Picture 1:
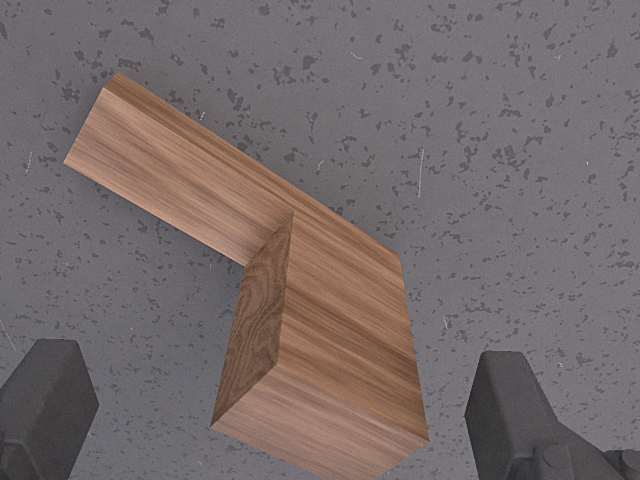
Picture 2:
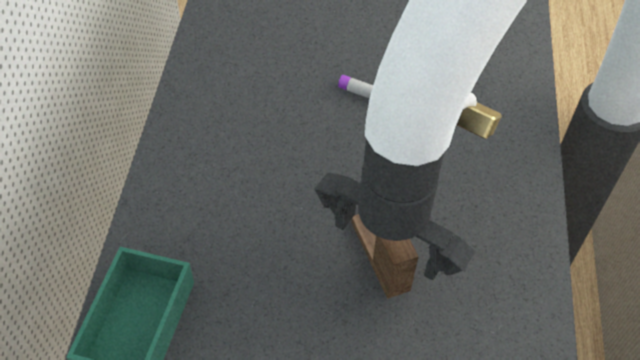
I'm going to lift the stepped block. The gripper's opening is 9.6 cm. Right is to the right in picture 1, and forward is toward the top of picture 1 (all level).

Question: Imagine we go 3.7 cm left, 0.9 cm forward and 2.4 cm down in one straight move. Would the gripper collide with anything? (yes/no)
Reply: yes
